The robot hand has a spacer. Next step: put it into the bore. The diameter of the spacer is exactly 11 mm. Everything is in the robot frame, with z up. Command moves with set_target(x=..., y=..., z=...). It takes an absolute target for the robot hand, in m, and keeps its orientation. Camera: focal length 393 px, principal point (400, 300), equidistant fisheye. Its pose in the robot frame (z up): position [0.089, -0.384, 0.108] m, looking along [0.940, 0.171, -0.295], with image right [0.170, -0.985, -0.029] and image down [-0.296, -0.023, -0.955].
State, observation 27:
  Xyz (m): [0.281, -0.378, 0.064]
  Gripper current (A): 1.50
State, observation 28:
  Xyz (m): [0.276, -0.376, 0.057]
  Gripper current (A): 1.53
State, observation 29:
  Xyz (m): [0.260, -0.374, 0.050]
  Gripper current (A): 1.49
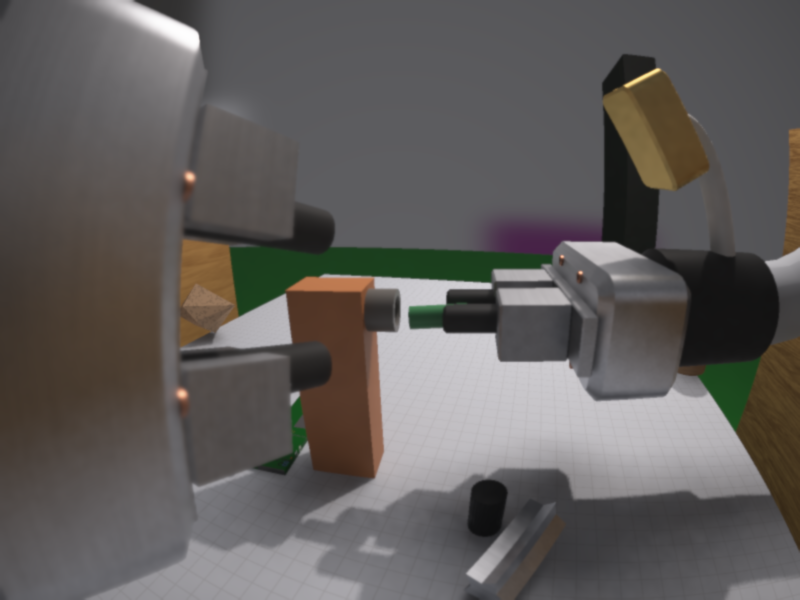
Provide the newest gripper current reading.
1.49 A

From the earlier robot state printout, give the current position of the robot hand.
[0.260, -0.374, 0.050]
